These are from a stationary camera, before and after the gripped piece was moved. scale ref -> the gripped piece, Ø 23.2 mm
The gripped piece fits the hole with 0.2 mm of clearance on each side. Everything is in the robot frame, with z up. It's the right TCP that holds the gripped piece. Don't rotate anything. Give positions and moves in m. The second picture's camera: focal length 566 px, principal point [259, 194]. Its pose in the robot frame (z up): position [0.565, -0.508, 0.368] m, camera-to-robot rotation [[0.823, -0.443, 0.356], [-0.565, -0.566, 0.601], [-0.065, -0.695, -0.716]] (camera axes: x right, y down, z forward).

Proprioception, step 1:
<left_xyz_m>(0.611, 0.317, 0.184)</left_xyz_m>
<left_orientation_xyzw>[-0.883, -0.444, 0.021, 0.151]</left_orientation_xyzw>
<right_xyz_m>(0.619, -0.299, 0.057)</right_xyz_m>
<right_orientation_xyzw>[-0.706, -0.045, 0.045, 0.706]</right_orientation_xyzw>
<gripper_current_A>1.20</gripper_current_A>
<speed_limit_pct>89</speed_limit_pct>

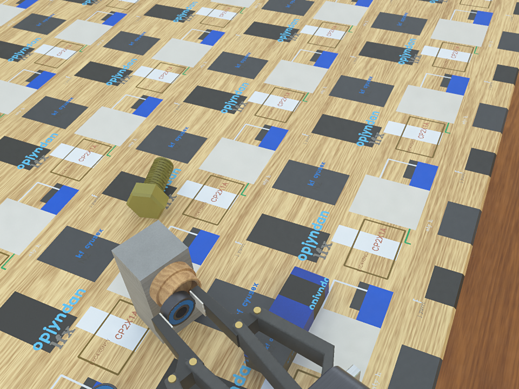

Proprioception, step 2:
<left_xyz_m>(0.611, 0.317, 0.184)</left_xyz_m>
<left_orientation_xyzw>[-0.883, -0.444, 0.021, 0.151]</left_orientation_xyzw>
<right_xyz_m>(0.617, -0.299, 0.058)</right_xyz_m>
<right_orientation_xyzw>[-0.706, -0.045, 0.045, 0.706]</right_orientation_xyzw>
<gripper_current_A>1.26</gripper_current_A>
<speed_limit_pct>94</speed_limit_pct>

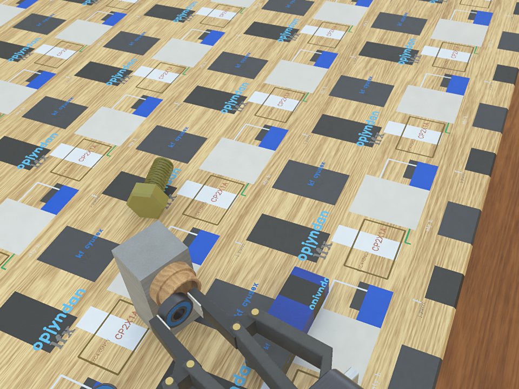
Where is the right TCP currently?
(0.617, -0.299, 0.058)
